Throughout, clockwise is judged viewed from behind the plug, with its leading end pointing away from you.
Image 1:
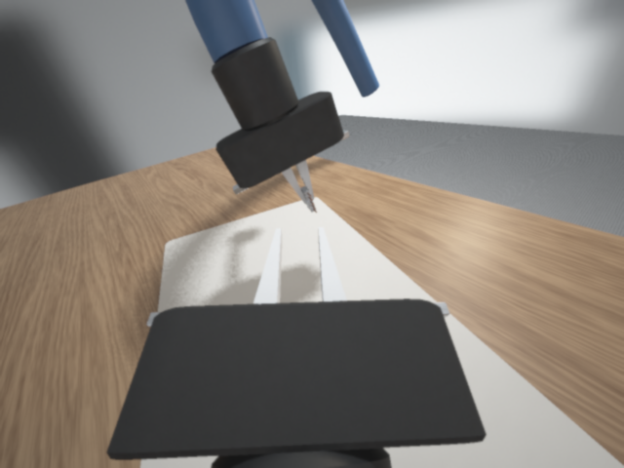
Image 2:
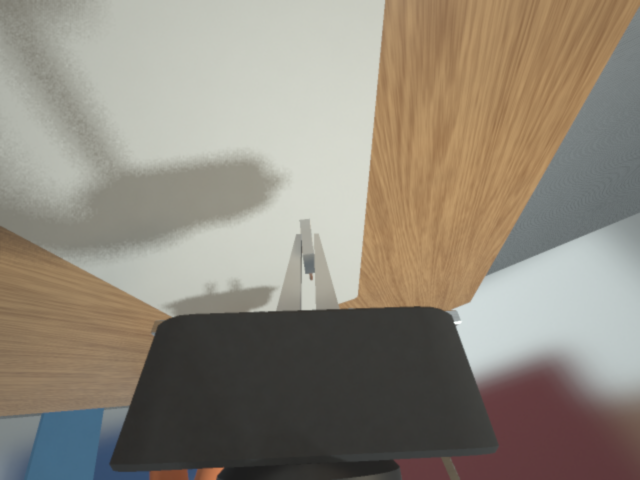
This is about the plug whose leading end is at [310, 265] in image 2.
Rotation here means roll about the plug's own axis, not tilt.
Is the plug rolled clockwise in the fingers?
no
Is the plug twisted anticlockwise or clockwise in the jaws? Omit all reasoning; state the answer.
anticlockwise
